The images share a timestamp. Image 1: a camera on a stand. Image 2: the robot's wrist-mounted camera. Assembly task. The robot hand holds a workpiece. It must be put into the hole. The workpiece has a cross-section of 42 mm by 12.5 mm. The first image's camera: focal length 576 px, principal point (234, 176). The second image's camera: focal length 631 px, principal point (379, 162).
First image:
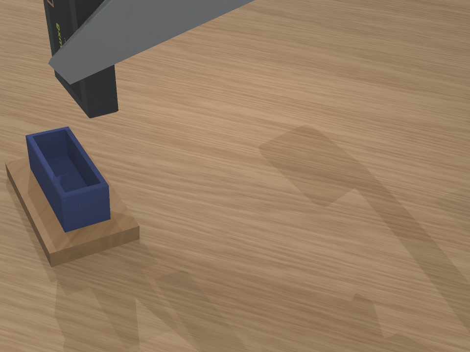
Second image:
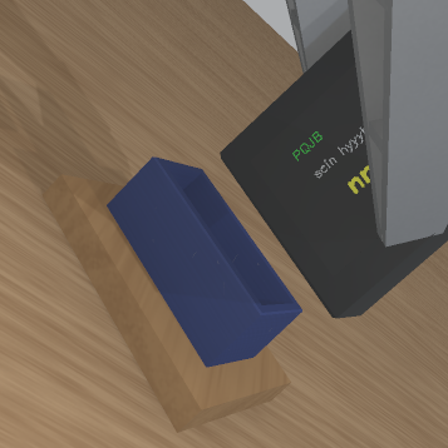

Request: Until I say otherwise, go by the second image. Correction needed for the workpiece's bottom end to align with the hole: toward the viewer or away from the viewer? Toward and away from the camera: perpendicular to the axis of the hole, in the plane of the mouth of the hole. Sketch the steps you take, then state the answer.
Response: The second image: bottom at (286, 235), hole at (228, 232)
The first image: bottom at (85, 94), hole at (65, 158)
Let g be the gap along the axis, d the offset away from the second image's camera, and s the offset downward in the second image
s ≈ 9.4 mm
In the second image it looks 7.4 mm out along the axis: 0.92 g + 0.38 d - 0.01 s = 7.4
In the first image it looks 11.2 mm across the axis (right is positive): -0.76 d - 0.64 s = 11.2
Solving: g = 17.5 mm, d = -22.7 mm
Answer: Away

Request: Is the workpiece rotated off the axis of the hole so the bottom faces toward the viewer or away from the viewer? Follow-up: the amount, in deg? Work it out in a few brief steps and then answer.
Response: Bottom at (286, 235)
20 mm back along its center line: (358, 170)
If it were straight, that would be at (355, 168)
The difference has a component of 0.4 px away from the viewer
At about 0.94 px/mm, that's 0.4 / 0.94 = 0.4 mm
Its top leans asin(0.4 / 20) = 1° that way, so its bottom points toward the viewer
Answer: Toward, 1 deg

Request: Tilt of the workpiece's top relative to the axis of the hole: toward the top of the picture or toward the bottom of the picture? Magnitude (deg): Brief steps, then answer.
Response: Bottom at (286, 235)
20 mm back along its center line: (358, 170)
If it were straight, that would be at (355, 168)
The difference has a component of 4.0 px toward the bottom of the picture
At about 5.04 px/mm, that's 4.0 / 5.04 = 0.8 mm
Its top leans asin(0.8 / 20) = 2° that way, so its bottom points toward the top of the picture
Answer: Down, 2 deg

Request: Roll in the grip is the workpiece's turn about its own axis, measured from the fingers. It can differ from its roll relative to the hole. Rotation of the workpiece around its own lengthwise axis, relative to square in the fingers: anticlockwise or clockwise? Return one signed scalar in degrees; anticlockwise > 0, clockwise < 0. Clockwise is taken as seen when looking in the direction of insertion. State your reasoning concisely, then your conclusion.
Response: Across its bottom, its midline runs from (235, 164) to (343, 316)
Square in the fingers, that would run from (265, 180) to (313, 306)
So it's rolled about 30° anticlockwise
Answer: 30

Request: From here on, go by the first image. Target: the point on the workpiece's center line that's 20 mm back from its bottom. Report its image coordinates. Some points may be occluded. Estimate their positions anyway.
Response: (80, 51)

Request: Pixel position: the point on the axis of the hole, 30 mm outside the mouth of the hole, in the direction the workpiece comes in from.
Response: (58, 94)

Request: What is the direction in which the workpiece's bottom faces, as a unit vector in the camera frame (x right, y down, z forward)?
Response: [-0.04, 0.81, 0.59]

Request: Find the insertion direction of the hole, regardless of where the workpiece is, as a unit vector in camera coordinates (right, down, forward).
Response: [-0.09, 0.81, 0.59]

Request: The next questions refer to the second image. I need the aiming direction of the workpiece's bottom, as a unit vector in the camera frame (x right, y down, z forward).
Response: [-0.74, 0.66, 0.12]

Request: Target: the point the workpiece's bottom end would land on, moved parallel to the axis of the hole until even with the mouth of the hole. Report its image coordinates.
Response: (228, 292)

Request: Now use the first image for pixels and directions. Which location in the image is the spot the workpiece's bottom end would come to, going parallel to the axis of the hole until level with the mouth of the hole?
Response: (88, 129)

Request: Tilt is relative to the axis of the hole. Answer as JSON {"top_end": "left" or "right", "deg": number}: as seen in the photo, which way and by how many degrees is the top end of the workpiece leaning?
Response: {"top_end": "left", "deg": 3}

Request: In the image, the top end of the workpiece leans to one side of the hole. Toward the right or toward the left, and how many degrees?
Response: Toward the left, 3°
